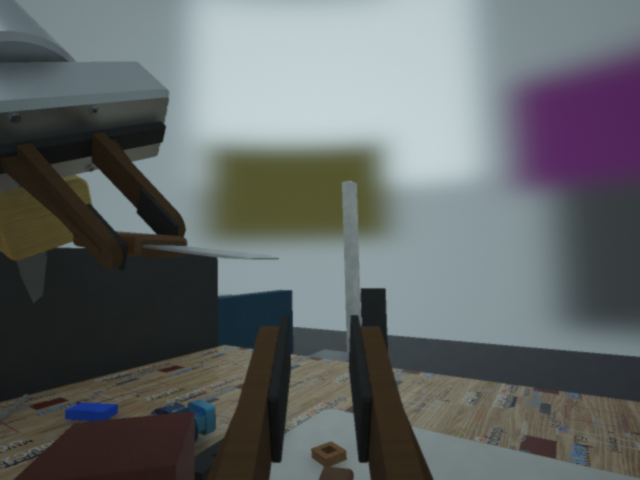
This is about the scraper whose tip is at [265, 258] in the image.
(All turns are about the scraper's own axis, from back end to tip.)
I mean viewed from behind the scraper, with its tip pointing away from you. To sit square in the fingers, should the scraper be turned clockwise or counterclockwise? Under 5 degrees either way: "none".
clockwise
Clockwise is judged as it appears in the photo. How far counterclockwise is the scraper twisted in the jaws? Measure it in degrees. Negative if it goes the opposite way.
-23
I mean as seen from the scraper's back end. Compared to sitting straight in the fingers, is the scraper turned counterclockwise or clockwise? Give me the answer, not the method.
counterclockwise
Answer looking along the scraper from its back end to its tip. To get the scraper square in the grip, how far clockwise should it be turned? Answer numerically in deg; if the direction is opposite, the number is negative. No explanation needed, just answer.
23
